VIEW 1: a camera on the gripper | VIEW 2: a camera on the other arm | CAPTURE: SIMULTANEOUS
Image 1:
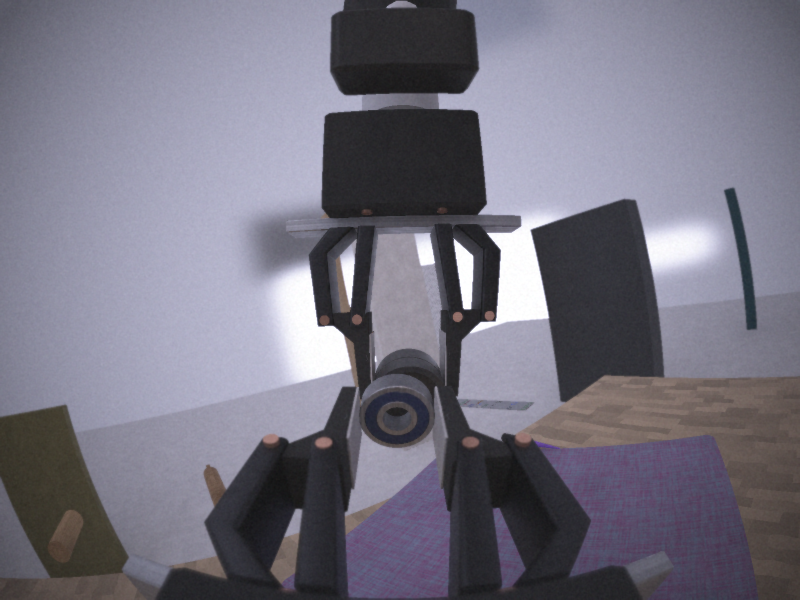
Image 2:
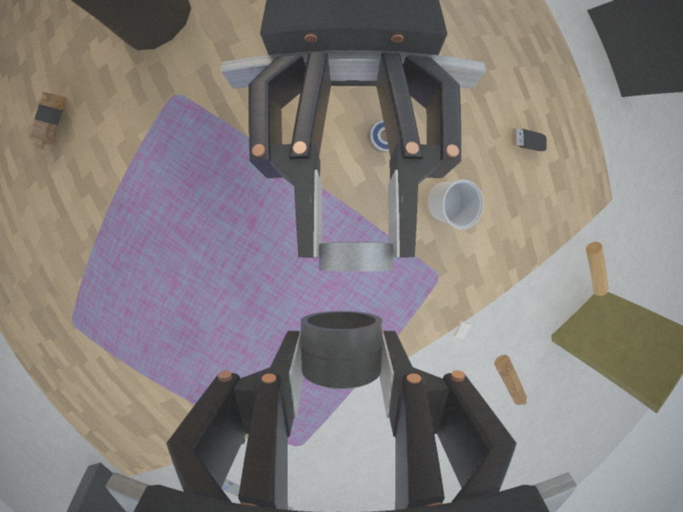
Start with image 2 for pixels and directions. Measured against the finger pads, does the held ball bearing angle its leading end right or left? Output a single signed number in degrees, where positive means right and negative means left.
0

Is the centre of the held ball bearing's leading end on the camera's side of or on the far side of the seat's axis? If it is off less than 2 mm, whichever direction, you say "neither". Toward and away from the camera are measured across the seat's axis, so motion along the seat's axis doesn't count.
Camera's side

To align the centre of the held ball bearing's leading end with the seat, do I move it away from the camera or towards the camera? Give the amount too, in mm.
Away, 9.4 mm

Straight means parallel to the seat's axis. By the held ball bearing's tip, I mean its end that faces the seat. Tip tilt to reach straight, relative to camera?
3° away from the camera.
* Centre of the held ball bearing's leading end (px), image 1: (397, 405)
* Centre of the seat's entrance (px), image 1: (409, 400)
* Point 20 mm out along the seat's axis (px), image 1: (411, 423)
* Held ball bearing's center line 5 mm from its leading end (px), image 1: (397, 412)
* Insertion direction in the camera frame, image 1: [-0.01, -0.21, 0.98]
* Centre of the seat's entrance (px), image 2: (341, 319)
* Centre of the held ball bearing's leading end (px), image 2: (356, 269)
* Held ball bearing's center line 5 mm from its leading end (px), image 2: (356, 256)
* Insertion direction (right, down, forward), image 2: [0.00, 1.00, 0.04]
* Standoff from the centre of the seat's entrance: 21.5 mm
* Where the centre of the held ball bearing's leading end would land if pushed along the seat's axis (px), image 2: (355, 325)
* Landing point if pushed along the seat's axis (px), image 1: (396, 382)

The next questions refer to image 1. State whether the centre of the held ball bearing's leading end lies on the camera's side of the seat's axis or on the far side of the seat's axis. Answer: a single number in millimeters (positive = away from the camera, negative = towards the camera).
-9.6

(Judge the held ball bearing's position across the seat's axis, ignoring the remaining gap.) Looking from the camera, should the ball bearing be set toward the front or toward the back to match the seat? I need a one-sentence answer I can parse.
It should be set toward the back.

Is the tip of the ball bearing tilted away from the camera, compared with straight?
No

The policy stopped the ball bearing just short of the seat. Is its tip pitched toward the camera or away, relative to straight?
Its tip is pitched toward the camera.
